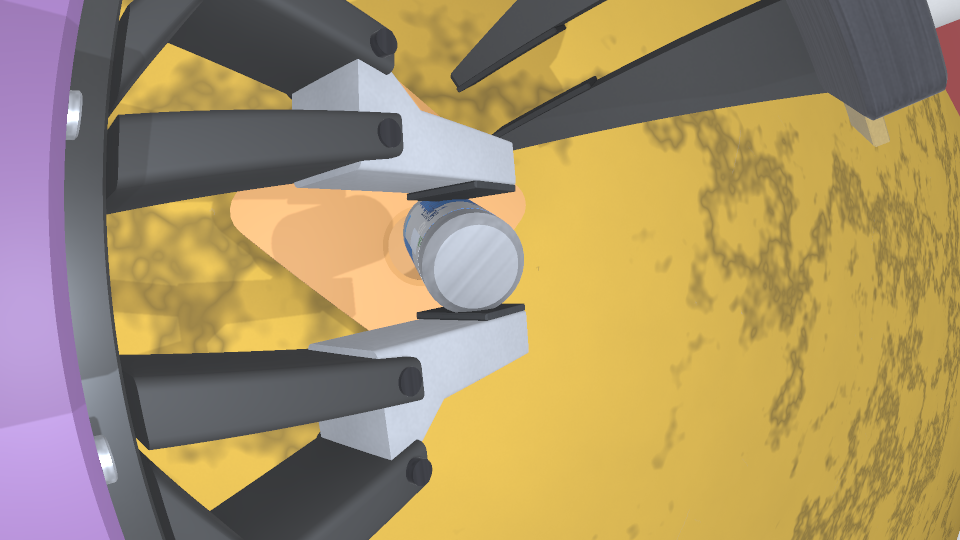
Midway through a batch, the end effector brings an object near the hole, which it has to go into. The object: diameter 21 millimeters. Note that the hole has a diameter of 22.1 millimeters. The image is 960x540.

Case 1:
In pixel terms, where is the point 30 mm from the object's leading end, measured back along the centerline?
[469, 259]

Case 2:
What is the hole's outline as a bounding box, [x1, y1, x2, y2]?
[389, 211, 454, 279]

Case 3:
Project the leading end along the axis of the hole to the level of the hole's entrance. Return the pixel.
[410, 237]

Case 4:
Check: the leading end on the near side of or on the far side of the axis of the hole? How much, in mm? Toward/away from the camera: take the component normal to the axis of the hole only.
Near side, 3 mm

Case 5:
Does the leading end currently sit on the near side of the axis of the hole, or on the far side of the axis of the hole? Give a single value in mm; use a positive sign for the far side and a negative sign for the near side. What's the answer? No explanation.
-3

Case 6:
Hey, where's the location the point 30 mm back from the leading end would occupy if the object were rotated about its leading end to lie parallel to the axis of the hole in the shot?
[489, 219]

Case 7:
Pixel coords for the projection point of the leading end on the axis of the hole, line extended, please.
[455, 240]

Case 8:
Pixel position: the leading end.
[441, 230]

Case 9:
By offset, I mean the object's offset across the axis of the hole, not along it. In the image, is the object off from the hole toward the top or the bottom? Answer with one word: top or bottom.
top

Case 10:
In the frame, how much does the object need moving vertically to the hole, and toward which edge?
3 mm, toward the bottom edge

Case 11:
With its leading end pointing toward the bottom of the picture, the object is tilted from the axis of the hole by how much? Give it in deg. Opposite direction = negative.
-14

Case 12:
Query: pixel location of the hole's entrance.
[422, 245]

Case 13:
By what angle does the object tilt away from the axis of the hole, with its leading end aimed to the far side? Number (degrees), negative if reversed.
11

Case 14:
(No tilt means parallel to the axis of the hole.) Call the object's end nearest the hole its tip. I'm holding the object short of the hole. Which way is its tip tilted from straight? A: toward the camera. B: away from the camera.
B
